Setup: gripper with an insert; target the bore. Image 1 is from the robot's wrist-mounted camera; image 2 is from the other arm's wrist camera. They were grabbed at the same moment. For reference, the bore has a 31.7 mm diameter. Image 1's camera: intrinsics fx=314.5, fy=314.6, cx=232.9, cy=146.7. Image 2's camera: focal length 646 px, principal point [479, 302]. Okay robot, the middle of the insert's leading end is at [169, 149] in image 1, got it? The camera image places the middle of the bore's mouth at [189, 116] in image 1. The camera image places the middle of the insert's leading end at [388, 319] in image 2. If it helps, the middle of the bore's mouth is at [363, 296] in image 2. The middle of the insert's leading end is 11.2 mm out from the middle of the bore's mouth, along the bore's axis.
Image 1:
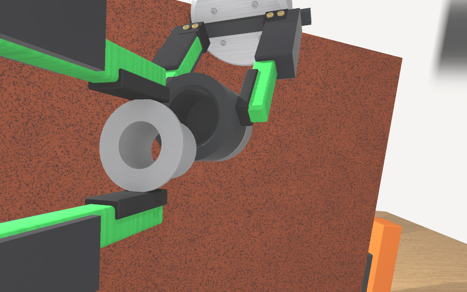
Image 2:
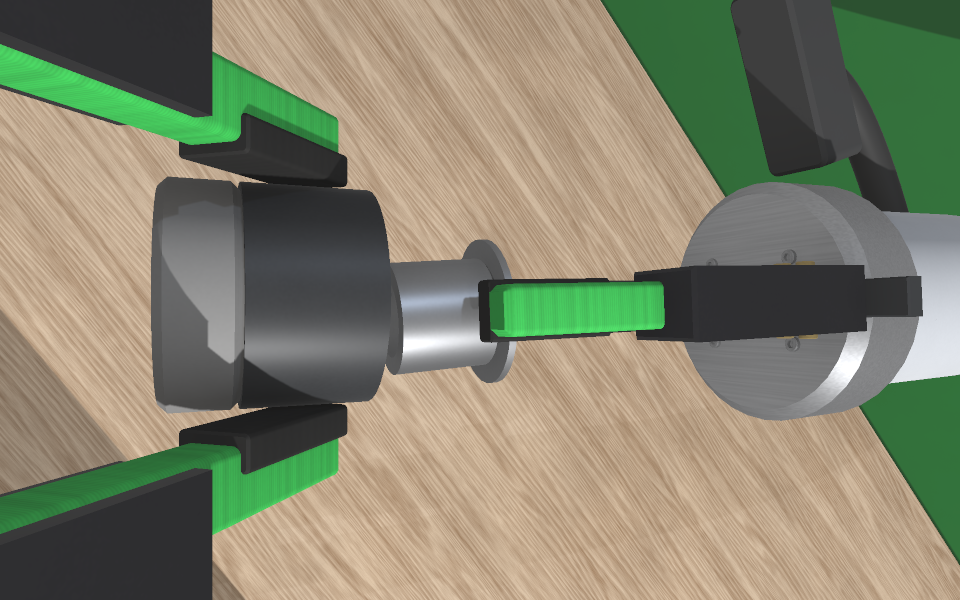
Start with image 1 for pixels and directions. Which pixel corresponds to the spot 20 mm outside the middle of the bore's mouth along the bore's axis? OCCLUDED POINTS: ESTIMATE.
[171, 110]
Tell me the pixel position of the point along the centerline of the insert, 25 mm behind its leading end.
[144, 145]
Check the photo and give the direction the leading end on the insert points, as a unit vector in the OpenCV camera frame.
[0.25, 0.08, 0.96]
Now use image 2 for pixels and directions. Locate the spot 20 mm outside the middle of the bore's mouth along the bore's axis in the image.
[443, 296]
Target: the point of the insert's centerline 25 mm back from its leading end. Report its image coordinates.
[475, 311]
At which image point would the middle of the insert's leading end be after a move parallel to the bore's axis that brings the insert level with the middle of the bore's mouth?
[347, 319]
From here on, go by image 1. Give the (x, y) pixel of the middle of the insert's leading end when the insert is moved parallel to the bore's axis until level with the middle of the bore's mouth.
[179, 150]
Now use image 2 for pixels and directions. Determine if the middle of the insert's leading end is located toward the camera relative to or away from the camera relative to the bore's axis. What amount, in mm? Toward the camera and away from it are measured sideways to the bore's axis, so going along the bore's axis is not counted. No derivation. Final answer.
away, 18.7 mm
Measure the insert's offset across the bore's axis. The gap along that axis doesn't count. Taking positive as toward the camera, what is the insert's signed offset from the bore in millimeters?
-18.7 mm
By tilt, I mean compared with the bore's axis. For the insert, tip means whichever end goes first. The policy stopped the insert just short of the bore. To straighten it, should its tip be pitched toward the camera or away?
Its tip should be pitched toward the camera.
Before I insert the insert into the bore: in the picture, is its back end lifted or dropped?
Lifted
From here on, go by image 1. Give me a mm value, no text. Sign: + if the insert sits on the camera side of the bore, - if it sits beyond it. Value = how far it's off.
-2.4
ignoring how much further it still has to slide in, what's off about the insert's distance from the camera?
it's too far
